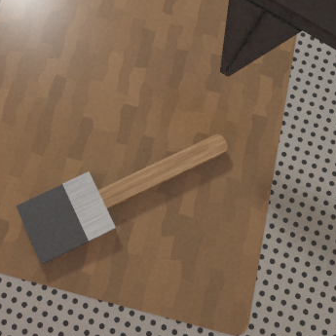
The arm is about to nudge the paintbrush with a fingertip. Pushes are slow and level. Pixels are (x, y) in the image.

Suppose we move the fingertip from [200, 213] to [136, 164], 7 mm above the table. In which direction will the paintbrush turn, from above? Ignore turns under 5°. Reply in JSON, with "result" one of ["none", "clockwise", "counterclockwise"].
{"result": "counterclockwise"}

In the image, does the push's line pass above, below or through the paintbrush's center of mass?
Above it

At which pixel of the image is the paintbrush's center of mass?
[104, 199]
